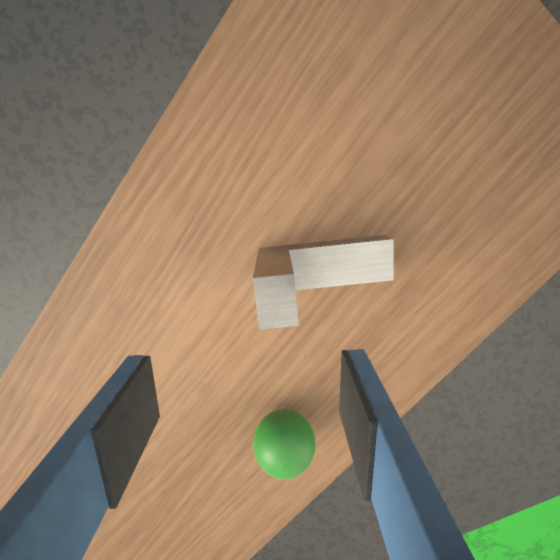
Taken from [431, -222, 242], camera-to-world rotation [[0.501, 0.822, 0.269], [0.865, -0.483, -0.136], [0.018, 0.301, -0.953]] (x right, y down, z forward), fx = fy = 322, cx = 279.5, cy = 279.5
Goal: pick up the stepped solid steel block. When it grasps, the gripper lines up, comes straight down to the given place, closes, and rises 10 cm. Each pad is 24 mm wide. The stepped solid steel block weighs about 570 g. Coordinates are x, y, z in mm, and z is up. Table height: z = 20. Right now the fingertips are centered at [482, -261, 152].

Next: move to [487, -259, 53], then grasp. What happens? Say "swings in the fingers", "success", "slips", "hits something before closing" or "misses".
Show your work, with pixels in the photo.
Open fingertips: [218, 292] and [315, 290]
Their height above the table: 33 mm
Way in: clear.
The fingers overlap it by 38 mm from their tips.
Width at the pads: 20 mm
Once gripped, the pads press on it head-on.
Weight: about 570 g
Center of mass: [306, 272], 21 mm horizontally from the middle of where it's gripped
The pads can hold that.
Answer: success
